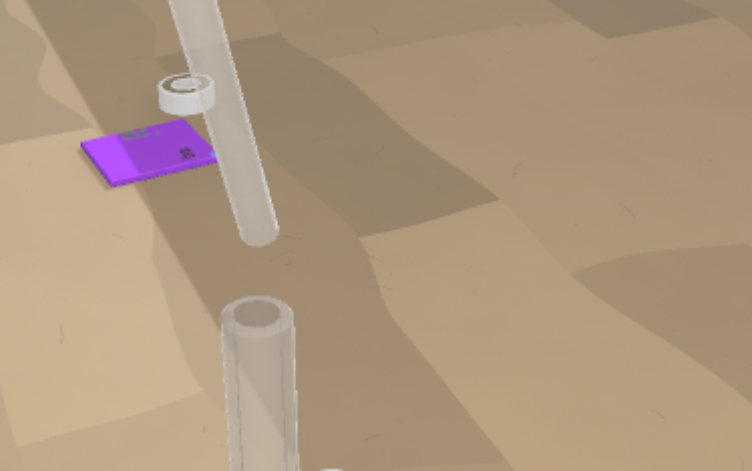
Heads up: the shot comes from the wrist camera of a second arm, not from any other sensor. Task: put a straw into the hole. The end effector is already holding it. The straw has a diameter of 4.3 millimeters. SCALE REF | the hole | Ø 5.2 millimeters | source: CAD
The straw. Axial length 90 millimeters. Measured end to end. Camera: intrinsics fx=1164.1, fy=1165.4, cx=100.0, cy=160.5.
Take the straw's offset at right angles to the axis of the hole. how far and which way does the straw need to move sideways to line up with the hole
0.7 mm left

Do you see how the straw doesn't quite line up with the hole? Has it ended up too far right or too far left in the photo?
It's ended up too far right.

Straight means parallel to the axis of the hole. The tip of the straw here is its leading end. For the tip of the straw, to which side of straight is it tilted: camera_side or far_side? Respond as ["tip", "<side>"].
["tip", "far_side"]

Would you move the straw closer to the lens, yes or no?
Yes

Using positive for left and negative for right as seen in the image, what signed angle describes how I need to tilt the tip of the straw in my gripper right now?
9°

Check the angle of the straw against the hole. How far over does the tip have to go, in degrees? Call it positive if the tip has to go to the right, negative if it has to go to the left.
-9°
